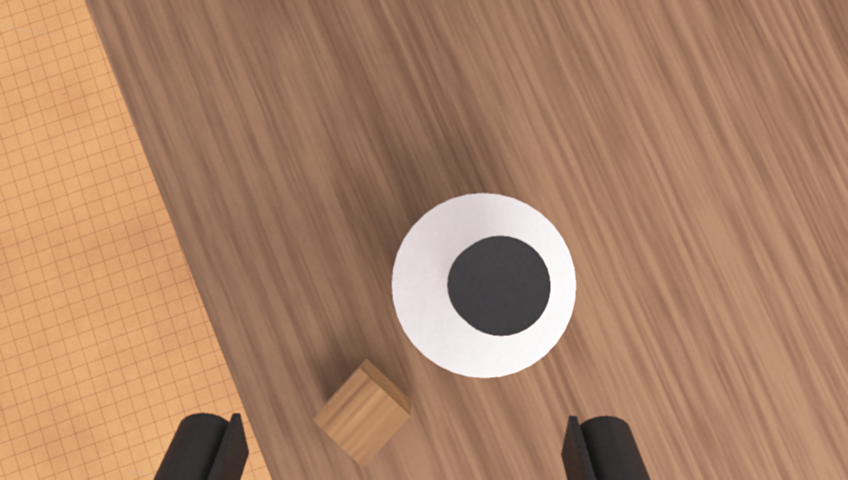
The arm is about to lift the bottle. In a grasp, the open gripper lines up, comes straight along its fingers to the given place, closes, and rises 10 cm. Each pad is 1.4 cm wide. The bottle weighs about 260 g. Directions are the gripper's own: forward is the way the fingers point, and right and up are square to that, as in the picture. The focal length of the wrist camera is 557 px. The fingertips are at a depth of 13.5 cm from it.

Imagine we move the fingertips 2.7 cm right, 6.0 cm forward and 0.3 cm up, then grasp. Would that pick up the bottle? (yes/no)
yes

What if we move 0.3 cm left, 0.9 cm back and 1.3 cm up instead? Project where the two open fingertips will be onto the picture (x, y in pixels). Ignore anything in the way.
[213, 423] and [569, 426]

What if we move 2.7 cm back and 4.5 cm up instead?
[155, 375] and [639, 379]

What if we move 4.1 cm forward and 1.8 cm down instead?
[288, 367] and [529, 369]

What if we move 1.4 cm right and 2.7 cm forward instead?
[322, 355] and [594, 357]
